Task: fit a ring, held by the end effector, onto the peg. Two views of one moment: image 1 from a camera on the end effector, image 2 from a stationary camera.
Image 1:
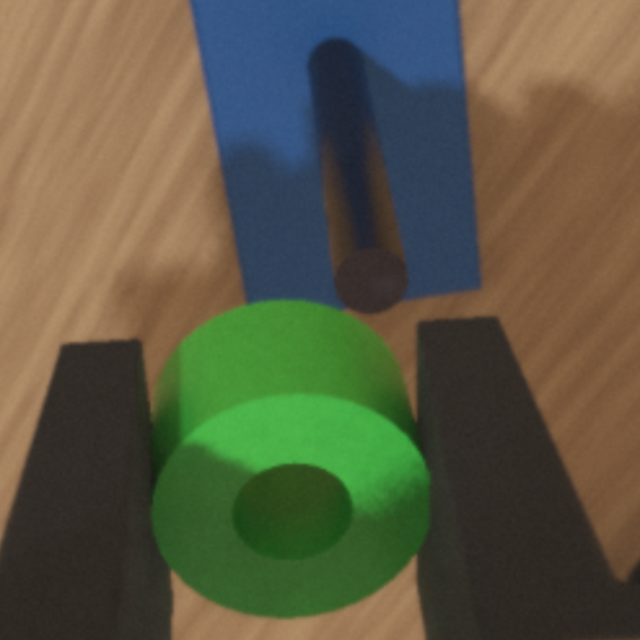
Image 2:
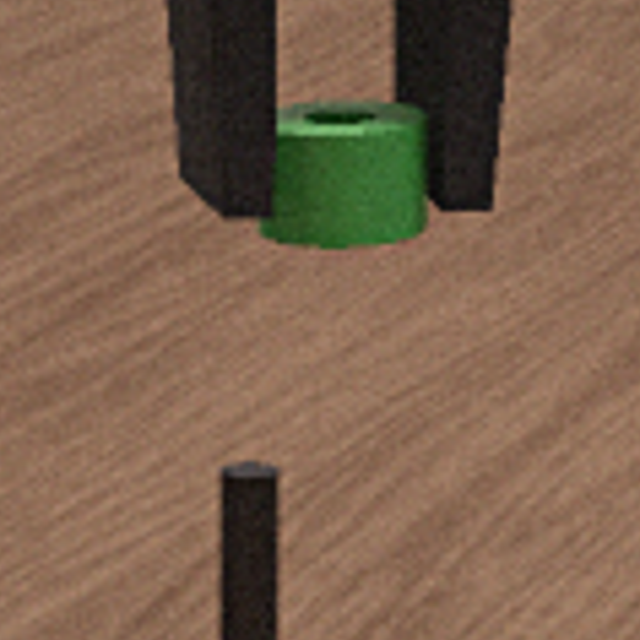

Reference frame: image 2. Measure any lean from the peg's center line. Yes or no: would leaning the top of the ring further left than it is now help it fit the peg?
no

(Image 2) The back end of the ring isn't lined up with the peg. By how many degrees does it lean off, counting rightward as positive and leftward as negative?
-2.1°

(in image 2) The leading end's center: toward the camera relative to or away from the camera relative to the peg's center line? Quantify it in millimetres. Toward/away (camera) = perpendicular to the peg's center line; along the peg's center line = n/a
Toward, 2.8 mm

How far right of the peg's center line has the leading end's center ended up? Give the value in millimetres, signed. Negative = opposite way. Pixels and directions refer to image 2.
9.1

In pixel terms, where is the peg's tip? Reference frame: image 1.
[371, 281]

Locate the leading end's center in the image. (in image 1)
[279, 410]

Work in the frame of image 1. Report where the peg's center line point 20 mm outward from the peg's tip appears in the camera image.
[393, 416]

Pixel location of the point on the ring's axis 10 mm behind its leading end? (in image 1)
[290, 499]

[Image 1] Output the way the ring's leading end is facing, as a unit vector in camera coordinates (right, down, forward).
[-0.06, -0.59, 0.80]

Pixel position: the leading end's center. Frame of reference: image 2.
[342, 229]

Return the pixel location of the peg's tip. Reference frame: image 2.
[249, 469]

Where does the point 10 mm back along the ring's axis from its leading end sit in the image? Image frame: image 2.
[339, 131]

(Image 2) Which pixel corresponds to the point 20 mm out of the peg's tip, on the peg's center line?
[251, 277]

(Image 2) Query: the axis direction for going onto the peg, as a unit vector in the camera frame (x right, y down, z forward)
[-0.01, 0.94, 0.35]

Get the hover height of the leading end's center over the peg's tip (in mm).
25.6 mm

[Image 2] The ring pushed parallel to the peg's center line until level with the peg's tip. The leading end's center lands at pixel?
[338, 477]

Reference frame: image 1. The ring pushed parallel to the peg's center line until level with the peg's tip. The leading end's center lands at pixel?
[269, 235]
